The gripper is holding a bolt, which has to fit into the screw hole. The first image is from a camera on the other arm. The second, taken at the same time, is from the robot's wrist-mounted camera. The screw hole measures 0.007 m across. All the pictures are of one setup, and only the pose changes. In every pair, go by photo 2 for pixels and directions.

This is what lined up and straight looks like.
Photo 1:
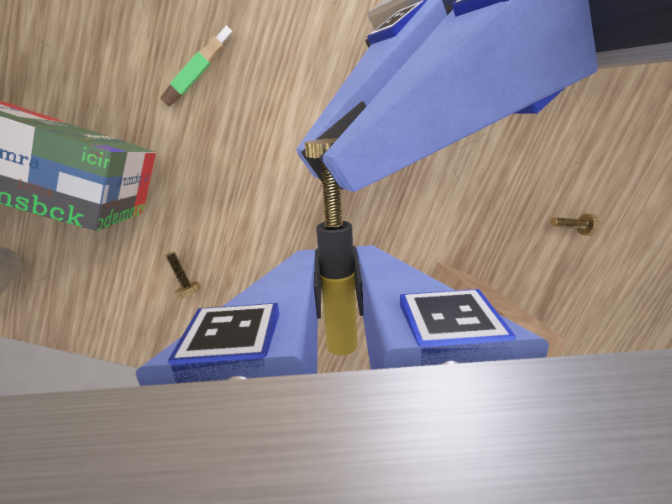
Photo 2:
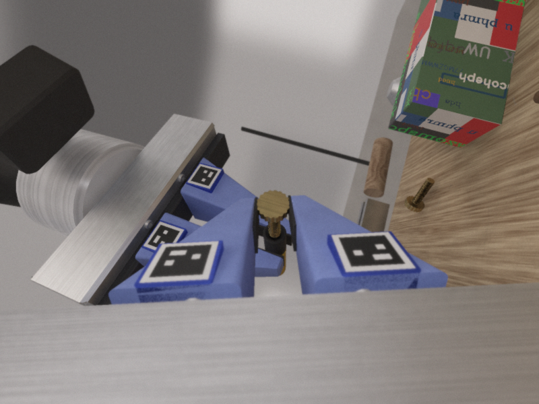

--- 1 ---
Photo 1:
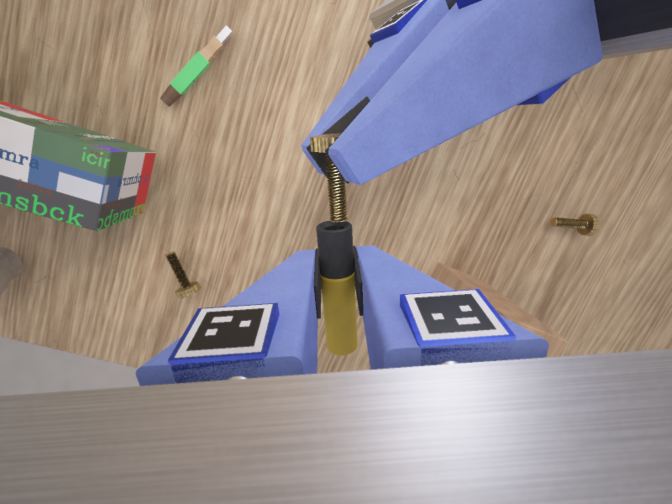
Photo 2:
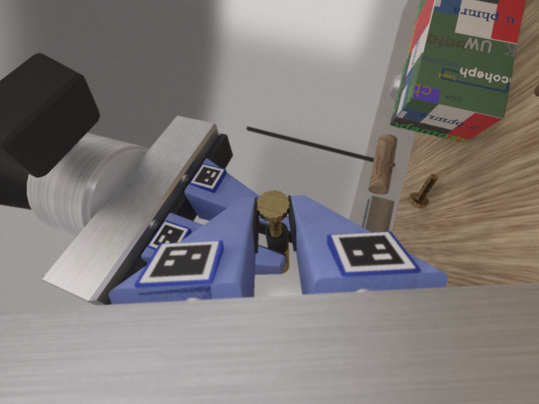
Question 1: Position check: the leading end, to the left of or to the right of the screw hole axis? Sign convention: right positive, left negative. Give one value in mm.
-0.4

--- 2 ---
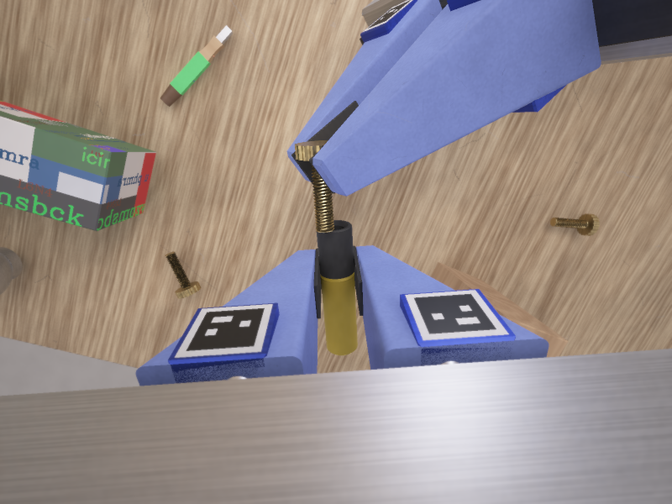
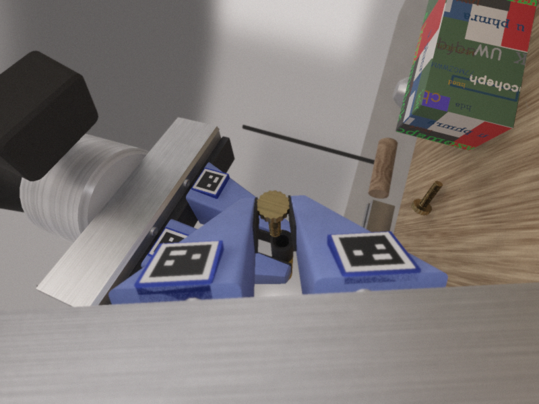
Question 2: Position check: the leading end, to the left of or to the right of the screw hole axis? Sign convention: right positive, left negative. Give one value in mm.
-3.3

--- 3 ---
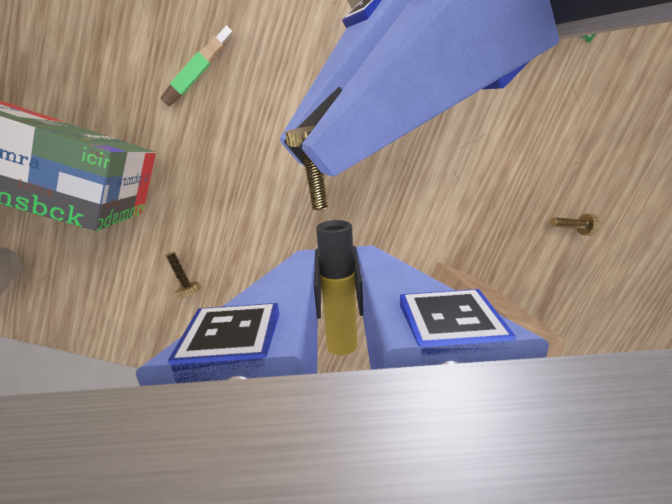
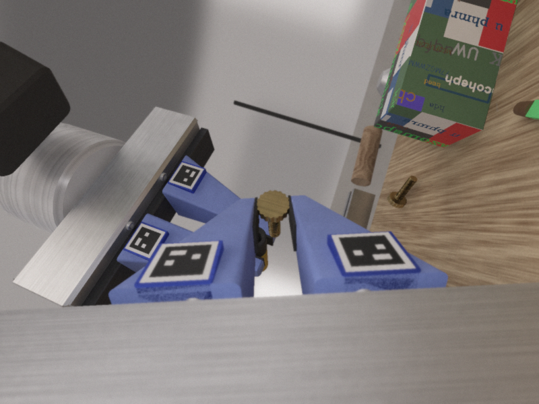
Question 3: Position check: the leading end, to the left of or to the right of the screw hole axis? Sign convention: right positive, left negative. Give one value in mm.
10.2

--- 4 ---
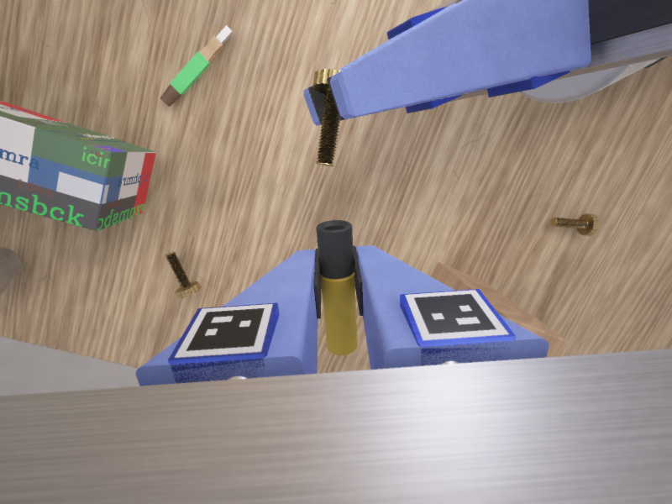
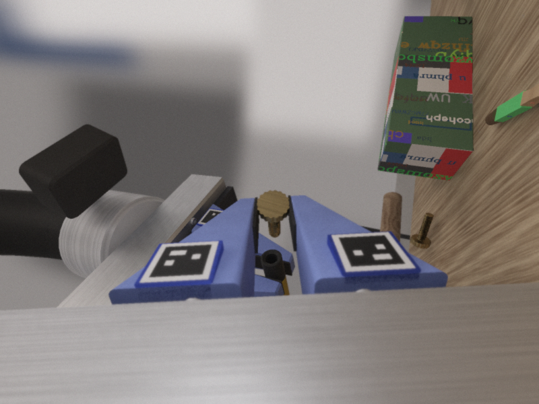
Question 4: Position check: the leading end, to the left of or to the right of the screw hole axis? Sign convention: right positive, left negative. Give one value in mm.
4.7

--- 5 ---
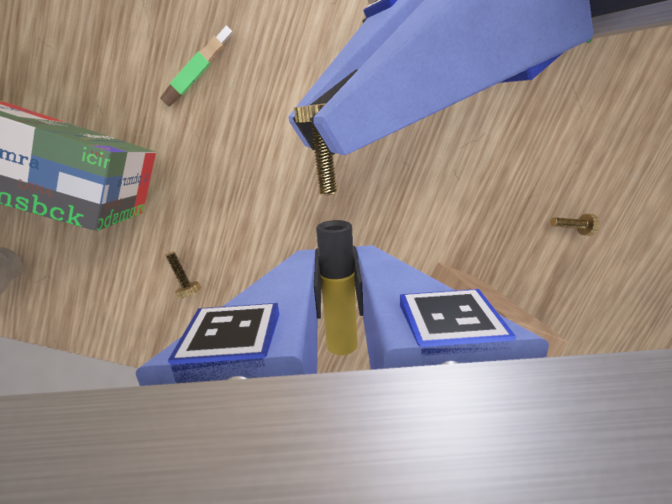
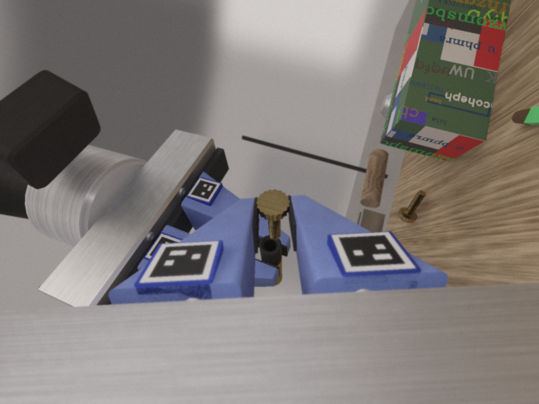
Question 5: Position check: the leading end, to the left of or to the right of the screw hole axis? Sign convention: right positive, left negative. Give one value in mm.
2.8
